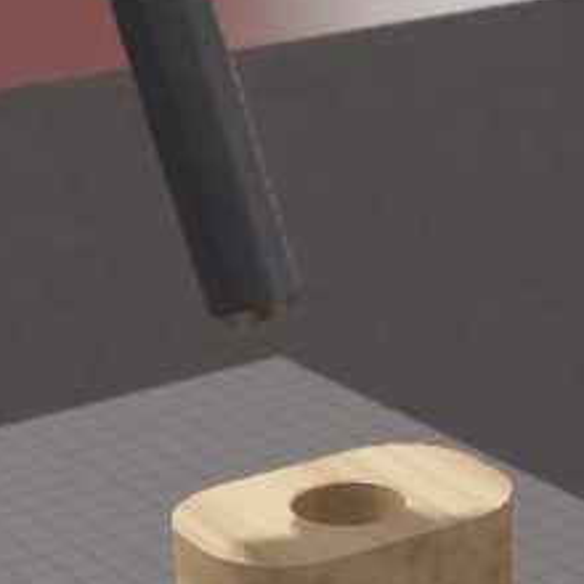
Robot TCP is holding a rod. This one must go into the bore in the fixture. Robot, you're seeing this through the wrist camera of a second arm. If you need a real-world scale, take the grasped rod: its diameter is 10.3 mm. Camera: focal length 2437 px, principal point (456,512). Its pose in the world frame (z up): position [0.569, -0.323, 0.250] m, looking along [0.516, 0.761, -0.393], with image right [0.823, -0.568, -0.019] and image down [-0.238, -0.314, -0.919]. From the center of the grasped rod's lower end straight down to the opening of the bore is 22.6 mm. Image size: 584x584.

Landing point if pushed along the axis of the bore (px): (269,512)
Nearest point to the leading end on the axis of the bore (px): (341,306)
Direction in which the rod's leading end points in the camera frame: [0.27, 0.92, 0.28]

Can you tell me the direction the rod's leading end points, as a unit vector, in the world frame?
[0.15, -0.23, -0.96]

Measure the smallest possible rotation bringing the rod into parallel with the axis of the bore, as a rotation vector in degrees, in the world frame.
[13, 9, 0]

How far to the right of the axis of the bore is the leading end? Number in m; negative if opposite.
-0.0087

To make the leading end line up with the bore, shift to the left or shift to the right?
Right
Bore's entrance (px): (348,501)
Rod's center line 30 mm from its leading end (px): (173,40)
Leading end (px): (259,316)

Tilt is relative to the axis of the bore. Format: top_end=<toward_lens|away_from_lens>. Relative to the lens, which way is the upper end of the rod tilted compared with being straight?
top_end=away_from_lens
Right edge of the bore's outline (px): (406,499)
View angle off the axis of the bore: 67°
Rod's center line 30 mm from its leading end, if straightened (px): (244,33)
